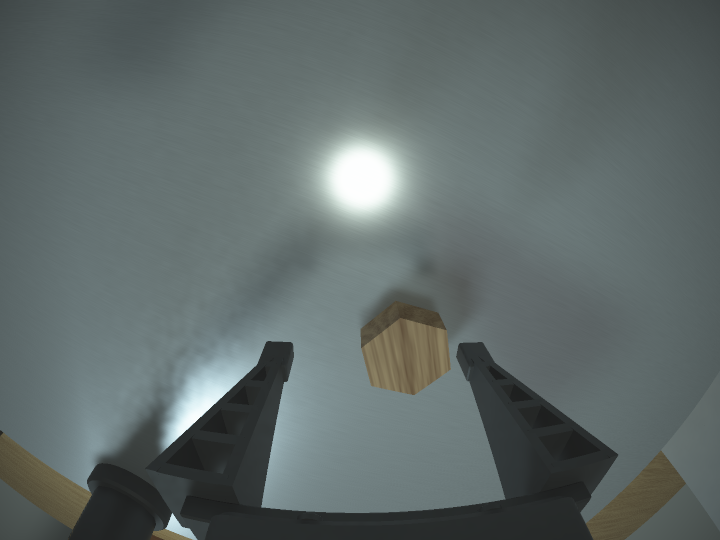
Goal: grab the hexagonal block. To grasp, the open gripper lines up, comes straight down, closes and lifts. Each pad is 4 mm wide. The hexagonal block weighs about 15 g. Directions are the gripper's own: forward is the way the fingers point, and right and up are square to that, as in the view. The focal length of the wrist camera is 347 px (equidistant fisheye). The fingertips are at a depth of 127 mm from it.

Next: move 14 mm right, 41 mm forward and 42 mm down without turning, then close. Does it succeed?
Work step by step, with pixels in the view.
Open fingertips: (336, 374) and (449, 373)
Their height above the table: 4 mm
Way in: clear.
The fingers overlap it by 13 mm from their tips.
They only catch its edge, so the first finger pushes it aside.
Answer: No
